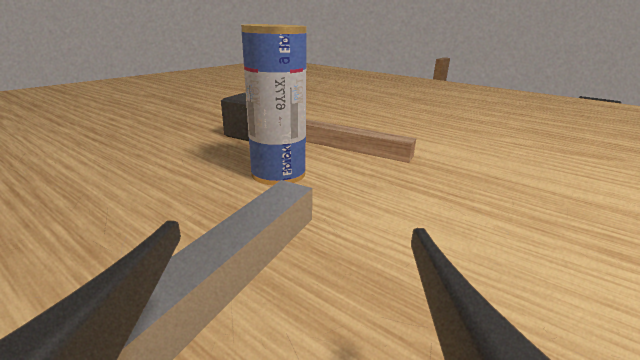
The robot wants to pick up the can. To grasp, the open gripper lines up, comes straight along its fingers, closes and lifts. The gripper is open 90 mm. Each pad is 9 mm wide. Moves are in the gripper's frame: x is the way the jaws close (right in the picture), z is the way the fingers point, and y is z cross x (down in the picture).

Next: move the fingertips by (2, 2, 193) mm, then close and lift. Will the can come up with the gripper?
No.

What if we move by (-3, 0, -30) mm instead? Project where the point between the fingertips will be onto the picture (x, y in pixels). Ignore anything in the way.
(279, 288)

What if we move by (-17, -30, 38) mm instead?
(264, 128)
